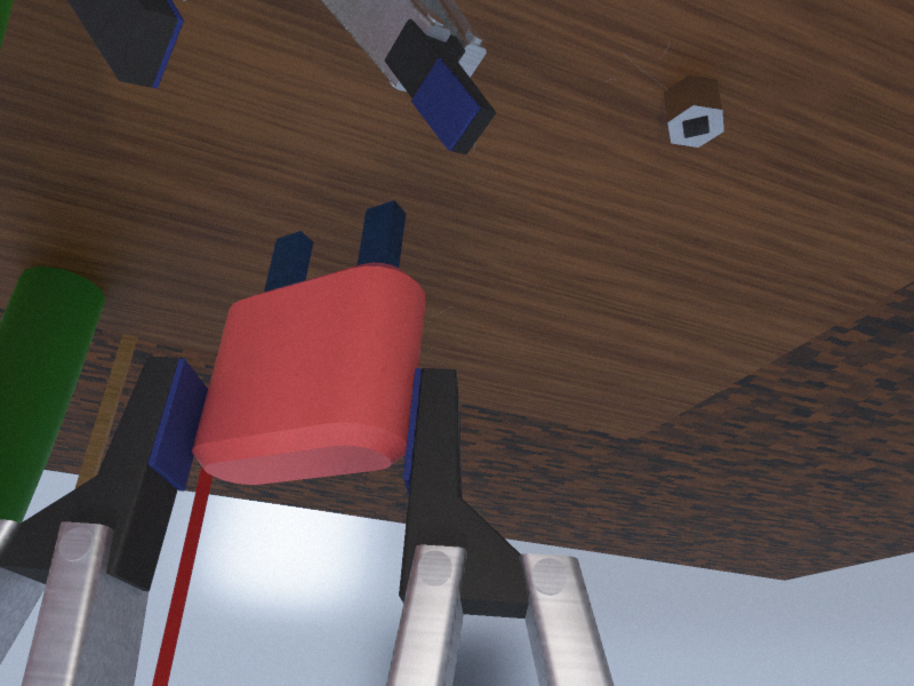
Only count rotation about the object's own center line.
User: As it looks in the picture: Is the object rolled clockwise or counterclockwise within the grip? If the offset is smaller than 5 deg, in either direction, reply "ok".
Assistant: counterclockwise
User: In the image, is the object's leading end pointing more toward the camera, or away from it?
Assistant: away
